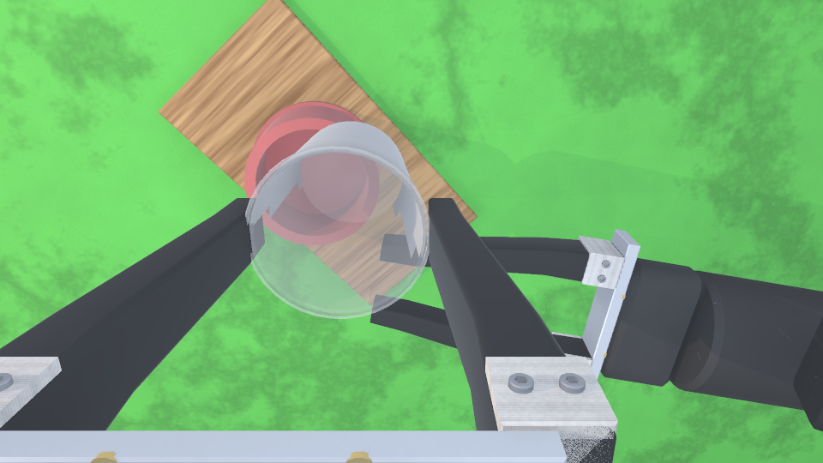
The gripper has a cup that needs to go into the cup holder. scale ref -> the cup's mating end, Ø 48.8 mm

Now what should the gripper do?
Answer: Swing the cup's tail end 3 deg right, pivoting on its tip. Move the cup 17.6 mm left and 11.3 mm to the far side. Then push it straight in.

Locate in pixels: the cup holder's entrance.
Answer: (312, 184)

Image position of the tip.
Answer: (352, 174)

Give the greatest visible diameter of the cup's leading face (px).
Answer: 107

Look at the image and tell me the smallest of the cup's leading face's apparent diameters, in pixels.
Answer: 101

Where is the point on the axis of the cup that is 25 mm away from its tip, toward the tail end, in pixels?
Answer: (348, 190)

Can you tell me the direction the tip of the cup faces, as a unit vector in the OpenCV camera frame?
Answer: [-0.05, -0.36, 0.93]

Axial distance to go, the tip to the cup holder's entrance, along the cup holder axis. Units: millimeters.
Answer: 11.8 mm

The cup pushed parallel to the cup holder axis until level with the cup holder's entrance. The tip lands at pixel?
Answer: (352, 167)

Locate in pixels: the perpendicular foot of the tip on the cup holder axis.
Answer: (311, 192)

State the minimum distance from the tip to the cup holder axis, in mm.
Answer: 20.9
